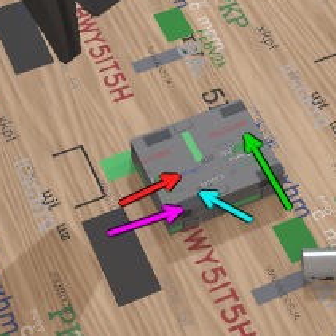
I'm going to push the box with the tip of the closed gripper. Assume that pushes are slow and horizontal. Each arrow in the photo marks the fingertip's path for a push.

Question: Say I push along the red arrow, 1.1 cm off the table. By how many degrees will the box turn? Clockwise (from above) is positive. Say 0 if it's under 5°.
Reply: 0
